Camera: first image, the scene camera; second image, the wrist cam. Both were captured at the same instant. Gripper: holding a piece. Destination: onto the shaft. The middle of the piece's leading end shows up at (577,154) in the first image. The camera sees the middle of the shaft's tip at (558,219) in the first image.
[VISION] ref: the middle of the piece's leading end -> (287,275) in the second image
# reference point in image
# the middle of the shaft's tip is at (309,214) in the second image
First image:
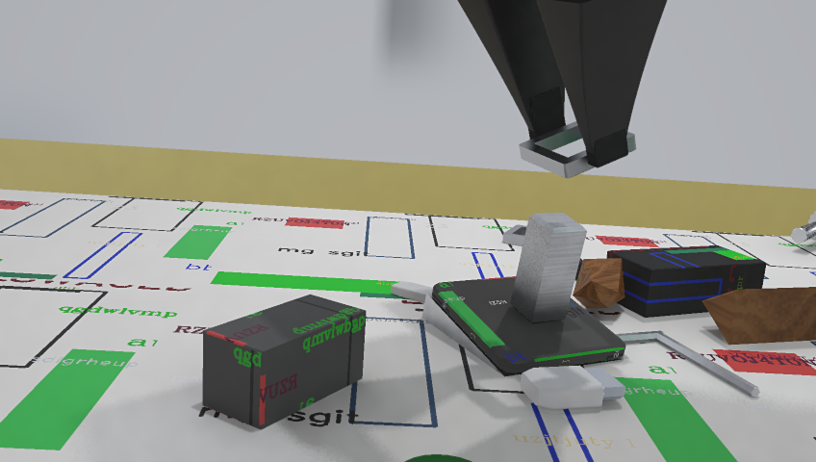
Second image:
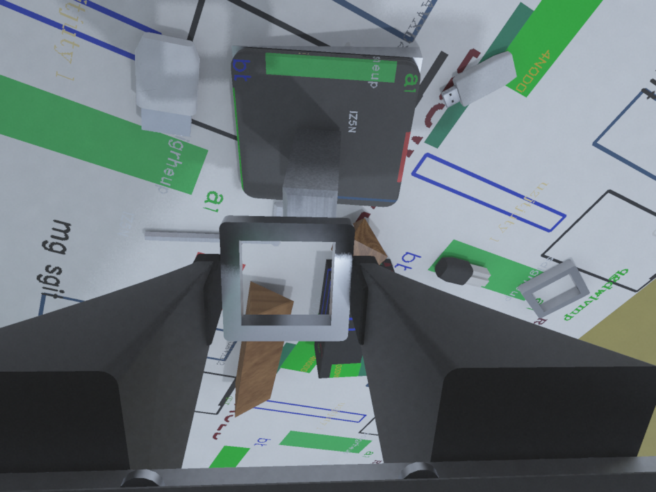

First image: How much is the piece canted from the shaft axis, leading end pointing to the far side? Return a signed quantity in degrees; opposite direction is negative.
9

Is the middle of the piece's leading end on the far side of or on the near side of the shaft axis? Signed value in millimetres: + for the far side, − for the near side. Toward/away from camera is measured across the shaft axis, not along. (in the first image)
-4.1

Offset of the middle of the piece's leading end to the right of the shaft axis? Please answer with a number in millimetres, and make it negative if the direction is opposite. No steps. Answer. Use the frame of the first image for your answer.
1.3

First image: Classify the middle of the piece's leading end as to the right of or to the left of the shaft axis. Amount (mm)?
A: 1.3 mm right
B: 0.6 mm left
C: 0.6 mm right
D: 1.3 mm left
A

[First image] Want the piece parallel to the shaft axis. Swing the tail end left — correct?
no
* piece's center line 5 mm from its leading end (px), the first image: (575,143)
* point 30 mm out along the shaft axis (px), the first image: (572,160)
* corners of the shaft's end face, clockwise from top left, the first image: (535,213), (562,212), (582,226), (554,227)
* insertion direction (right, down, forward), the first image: [-0.15, 0.91, 0.39]
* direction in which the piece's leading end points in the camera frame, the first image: [0.22, 0.88, 0.43]
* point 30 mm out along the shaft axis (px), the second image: (301,270)
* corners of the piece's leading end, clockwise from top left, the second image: (222,214), (352,217), (344,329), (226,329)
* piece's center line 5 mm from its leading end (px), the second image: (287,282)
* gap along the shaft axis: 34.5 mm
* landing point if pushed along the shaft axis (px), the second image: (298,210)
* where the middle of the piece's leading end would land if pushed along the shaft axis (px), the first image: (560,223)

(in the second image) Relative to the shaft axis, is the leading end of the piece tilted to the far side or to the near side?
far side

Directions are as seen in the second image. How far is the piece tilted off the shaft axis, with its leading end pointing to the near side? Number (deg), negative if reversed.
-21
